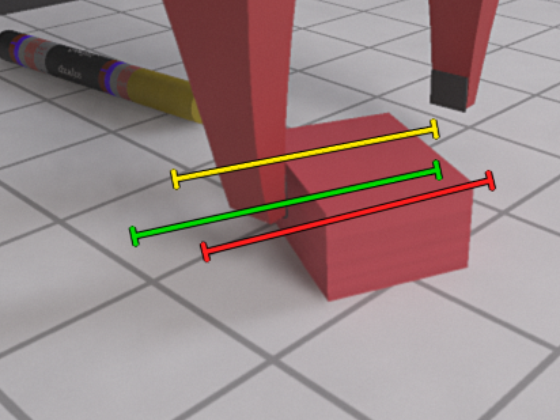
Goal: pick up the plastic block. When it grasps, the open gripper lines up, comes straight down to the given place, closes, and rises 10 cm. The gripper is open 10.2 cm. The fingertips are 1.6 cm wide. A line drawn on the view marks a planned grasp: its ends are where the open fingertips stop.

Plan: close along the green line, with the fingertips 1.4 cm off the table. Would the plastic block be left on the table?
No
